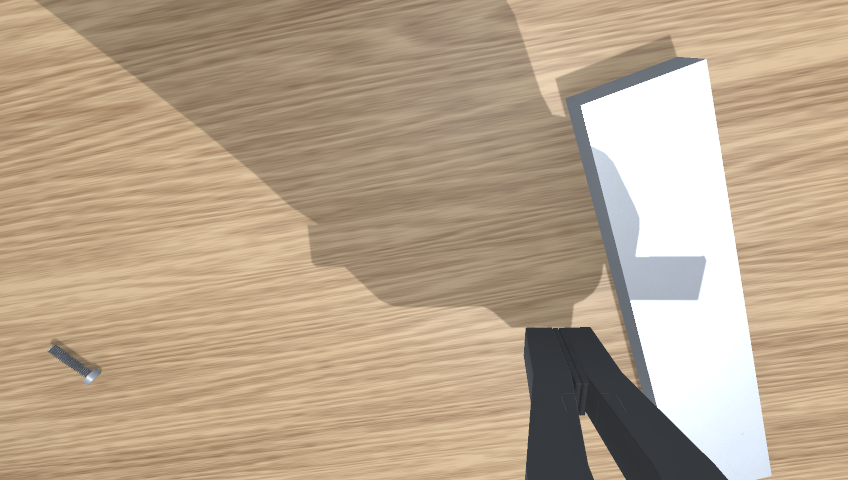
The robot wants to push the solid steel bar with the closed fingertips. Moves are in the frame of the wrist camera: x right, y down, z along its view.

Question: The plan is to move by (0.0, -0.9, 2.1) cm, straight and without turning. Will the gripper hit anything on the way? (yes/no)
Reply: yes
